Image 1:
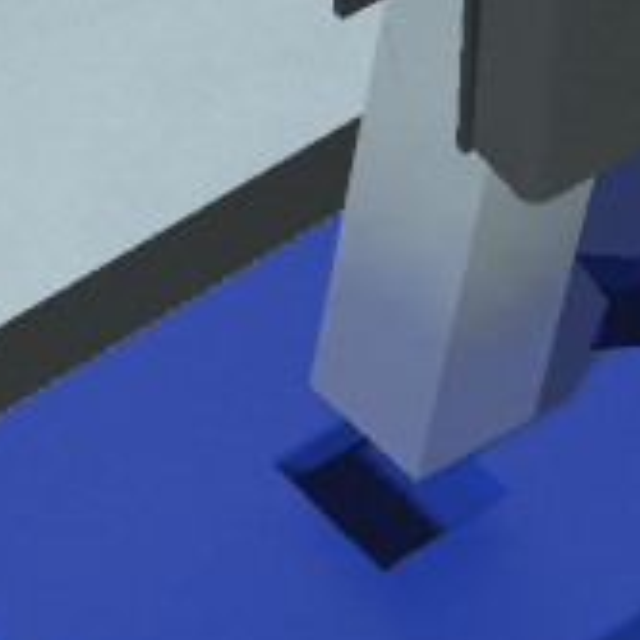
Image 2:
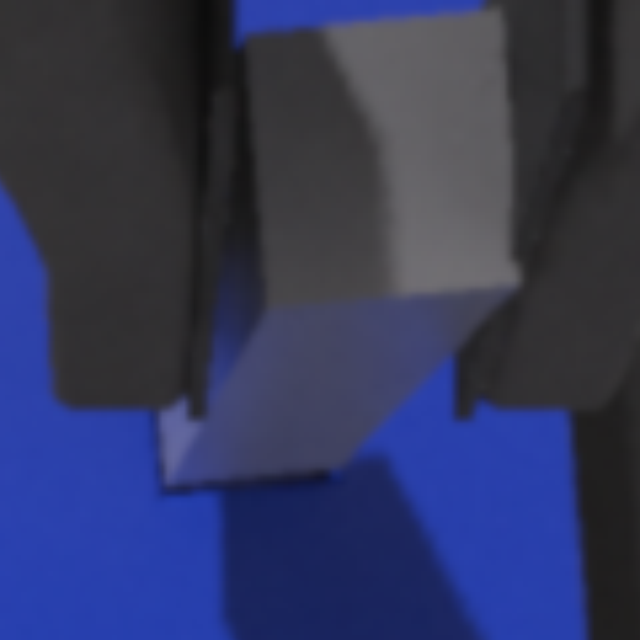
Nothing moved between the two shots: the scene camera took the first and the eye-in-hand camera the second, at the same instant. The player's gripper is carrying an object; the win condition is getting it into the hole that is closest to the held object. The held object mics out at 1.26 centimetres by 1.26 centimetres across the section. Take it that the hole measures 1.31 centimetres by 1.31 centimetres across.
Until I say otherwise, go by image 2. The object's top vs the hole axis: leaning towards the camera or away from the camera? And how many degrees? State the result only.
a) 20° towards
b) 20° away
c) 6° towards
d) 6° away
c
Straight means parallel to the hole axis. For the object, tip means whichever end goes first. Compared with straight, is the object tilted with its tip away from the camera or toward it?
It's tilted with its tip away from the camera.
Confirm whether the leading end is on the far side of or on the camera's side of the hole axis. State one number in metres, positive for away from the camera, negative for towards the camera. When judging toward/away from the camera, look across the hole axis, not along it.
-0.0017
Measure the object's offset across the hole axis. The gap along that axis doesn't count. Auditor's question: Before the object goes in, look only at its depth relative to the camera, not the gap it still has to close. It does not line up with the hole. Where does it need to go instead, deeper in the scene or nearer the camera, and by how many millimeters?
Deeper in the scene, 1.7 mm
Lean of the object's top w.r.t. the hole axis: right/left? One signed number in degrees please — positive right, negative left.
4
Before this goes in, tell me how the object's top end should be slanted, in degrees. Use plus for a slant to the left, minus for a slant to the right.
+4°
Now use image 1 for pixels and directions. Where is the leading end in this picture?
[421, 401]
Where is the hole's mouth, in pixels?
[392, 474]
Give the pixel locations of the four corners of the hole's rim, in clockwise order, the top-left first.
[277, 461], [400, 385], [508, 487], [384, 567]
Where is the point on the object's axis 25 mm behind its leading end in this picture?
[473, 168]
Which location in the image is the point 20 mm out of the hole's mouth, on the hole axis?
[415, 316]
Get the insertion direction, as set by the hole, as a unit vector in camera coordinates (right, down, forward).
[-0.01, 0.65, 0.76]
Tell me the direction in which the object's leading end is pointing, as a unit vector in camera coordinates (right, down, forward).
[-0.09, 0.73, 0.68]
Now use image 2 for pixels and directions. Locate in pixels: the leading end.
[245, 383]
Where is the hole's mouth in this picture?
[243, 396]
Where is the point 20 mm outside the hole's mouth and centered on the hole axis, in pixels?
[260, 308]
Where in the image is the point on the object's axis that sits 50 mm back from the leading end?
[349, 215]
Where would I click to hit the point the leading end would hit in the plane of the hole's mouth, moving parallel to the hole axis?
[238, 419]
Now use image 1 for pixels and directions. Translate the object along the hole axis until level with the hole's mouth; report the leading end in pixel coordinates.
[411, 469]
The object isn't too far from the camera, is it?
Yes, it is.
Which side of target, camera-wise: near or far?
Far.
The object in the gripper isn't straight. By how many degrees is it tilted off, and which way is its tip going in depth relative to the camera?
7°, tip toward the camera
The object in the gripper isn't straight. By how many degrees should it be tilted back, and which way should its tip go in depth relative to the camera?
7°, tip away from the camera
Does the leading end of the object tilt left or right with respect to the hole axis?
Left
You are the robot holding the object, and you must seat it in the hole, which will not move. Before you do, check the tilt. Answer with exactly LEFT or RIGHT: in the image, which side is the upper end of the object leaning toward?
RIGHT
